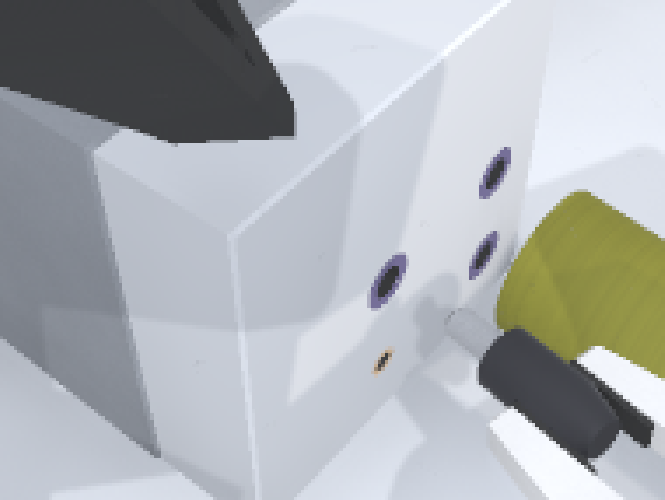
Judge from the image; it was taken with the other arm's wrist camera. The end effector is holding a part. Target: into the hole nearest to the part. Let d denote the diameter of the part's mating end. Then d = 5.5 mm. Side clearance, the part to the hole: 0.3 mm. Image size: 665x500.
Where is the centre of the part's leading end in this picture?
(455, 318)

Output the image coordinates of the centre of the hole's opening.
(388, 281)

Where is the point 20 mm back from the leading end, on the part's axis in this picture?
(544, 391)

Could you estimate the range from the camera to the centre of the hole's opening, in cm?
17.7 cm

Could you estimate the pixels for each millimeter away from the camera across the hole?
2.3

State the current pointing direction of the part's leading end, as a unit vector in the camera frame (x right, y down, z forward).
[-0.55, -0.54, 0.63]

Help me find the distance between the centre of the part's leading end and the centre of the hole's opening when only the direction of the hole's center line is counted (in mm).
12 mm

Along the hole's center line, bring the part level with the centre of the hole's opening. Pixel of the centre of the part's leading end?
(394, 281)

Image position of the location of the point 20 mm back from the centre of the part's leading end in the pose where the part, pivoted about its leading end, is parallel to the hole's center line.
(562, 383)

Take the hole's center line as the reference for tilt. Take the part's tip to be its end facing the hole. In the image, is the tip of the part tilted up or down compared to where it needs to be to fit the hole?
up

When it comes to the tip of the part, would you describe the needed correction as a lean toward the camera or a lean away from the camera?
Toward

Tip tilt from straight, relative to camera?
14° away from the camera.

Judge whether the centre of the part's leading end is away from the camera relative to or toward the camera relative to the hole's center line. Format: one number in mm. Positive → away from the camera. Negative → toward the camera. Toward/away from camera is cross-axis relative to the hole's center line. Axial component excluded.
+3

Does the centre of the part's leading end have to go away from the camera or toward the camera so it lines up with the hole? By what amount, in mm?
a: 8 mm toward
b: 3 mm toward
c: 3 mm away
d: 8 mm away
b
